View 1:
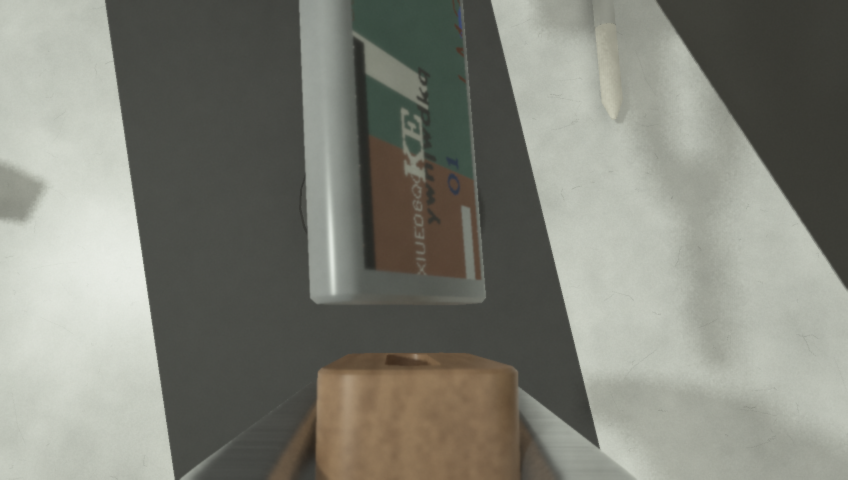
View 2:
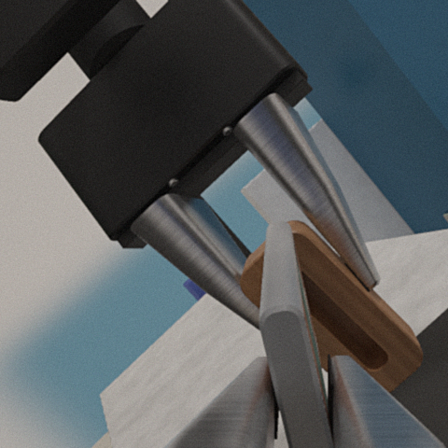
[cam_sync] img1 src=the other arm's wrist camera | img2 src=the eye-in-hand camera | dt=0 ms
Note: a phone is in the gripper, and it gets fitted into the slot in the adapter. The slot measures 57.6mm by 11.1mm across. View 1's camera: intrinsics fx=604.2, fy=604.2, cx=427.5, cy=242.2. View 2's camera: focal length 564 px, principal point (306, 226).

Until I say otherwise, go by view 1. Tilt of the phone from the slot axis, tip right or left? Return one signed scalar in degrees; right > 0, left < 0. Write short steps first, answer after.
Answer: Tip at (413, 303)
50 mm back along its center line: (399, 64)
If it were straight, that would be at (413, 64)
The difference has a component of 14.8 px left
At about 4.77 px/mm, that's 14.8 / 4.77 = 3.1 mm
Its tail end leans asin(3.1 / 50) = 4° that way, so its tip points right
Answer: +4
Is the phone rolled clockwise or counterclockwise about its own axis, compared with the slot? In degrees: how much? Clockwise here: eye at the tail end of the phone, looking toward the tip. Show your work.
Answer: Across its tip, its midline runs from (397, 304) to (430, 301)
Matched to the slot, that would run from (394, 304) to (432, 302)
So it's rolled about 32° clockwise
Answer: clockwise, 32°
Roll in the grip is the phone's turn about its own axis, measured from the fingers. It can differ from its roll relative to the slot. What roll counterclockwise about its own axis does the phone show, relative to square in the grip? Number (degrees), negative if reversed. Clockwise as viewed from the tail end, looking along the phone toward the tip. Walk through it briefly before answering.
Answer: Across its tip, its midline runs from (397, 304) to (430, 301)
Square in the fingers, that would run from (400, 304) to (427, 301)
So it's rolled about 12° counterclockwise
Answer: +12
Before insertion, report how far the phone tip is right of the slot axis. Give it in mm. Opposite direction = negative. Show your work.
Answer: Tip at (413, 303), slot at (409, 358)
Gap along the axis ≈ 11.9 mm
Pushed straight in, it lands at (413, 364)
Its miss has a component of 4.0 px right
Scale that way ≈ 4.65 px/mm
Offset = 4.0 / 4.65 = 0.9 mm
Answer: +0.9
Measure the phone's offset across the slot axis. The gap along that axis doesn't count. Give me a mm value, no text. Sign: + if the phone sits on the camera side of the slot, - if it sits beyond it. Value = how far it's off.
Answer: 24.7
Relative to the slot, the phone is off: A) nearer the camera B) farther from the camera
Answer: A
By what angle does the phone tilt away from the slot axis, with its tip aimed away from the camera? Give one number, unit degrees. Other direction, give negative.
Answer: 0
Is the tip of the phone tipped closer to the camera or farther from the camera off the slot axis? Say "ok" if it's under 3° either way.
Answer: ok
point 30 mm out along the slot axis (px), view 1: (409, 233)
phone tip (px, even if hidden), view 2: (292, 291)
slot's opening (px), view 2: (335, 321)
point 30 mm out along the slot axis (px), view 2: (340, 354)
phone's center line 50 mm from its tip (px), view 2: (297, 342)
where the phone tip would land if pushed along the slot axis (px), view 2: (293, 281)
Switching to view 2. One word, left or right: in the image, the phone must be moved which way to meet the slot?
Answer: right
